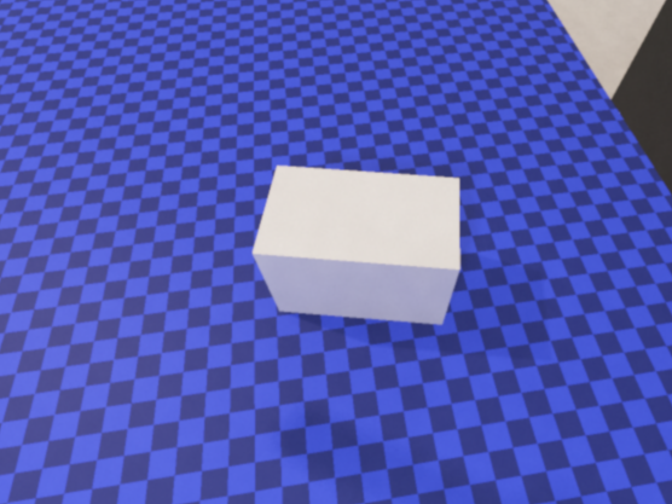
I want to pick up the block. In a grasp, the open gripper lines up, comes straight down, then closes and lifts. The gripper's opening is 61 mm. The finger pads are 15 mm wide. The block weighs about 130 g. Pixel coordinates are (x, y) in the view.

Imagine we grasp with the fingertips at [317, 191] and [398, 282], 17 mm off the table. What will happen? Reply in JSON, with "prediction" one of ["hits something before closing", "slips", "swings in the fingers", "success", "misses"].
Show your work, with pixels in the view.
Way in: a finger hits the block at [418, 231].
Answer: {"prediction": "hits something before closing"}
